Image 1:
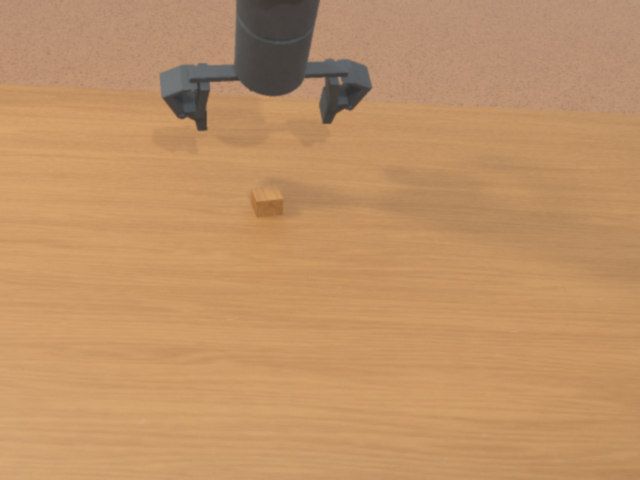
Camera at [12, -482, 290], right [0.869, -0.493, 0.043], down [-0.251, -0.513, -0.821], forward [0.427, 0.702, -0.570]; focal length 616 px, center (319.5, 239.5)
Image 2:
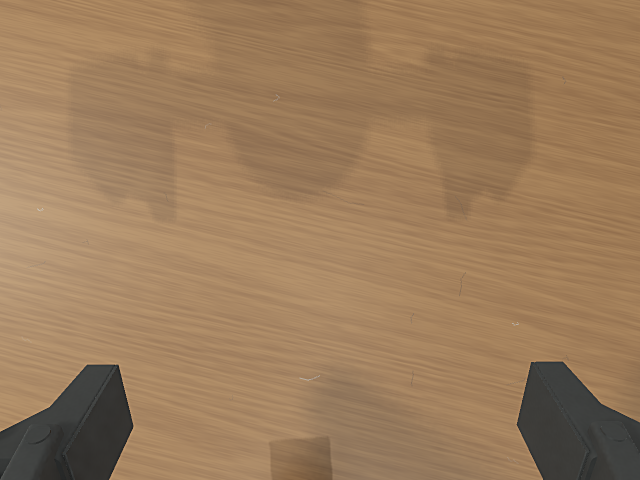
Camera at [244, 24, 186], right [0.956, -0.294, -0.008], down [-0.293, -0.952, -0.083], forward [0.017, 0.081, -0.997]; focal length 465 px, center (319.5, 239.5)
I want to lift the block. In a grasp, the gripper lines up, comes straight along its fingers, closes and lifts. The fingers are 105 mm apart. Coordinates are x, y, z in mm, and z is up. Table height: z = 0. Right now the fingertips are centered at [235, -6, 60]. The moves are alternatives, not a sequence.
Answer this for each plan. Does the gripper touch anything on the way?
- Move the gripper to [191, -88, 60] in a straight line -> No.
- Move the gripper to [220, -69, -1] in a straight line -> Yes.
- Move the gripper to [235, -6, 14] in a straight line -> No.
